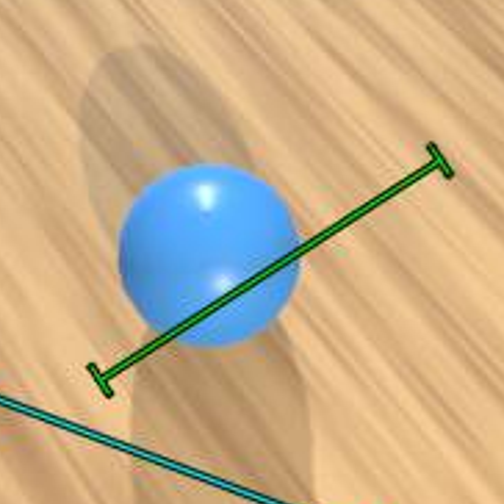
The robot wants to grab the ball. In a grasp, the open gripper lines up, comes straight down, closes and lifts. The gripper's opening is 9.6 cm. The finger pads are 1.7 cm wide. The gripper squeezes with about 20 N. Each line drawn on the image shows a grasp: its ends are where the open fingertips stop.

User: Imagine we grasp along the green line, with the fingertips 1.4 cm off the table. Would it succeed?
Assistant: Yes
